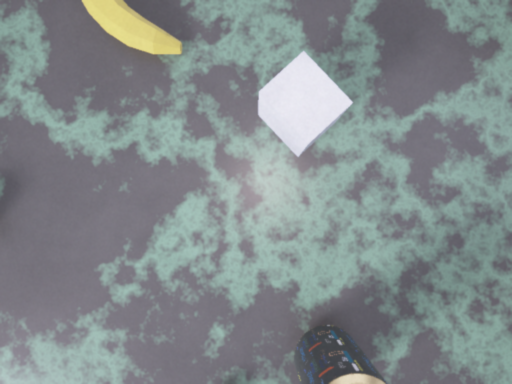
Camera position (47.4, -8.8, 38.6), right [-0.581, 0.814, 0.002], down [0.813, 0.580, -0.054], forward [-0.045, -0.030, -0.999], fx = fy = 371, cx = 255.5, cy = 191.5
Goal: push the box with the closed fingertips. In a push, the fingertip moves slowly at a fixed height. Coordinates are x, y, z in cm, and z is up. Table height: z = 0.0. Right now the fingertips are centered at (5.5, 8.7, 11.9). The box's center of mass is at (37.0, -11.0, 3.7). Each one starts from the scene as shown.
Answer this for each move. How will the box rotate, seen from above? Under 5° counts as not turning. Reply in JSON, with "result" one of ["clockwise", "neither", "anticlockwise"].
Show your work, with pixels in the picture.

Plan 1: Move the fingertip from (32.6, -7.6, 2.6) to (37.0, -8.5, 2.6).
Center of mass: (300, 109)
Path: (352, 96) to (319, 127)
Looking along the push, its line passes 2.4 cm left of the center of mass.
Pushing on the left turns it clockwise.
Answer: {"result": "clockwise"}

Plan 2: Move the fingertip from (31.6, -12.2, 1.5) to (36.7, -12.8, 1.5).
Center of mass: (300, 109)
Path: (318, 66) to (284, 103)
Looking along the push, its line passes 1.8 cm right of the center of mass.
Pushing on the right turns it counterclockwise.
Answer: {"result": "anticlockwise"}

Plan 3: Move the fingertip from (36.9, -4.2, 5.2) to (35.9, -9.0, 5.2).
Center of mass: (300, 109)
Path: (364, 147) to (326, 108)
Looking along the push, its line passes 1.4 cm right of the center of mass.
Pushing on the right turns it counterclockwise.
Answer: {"result": "anticlockwise"}
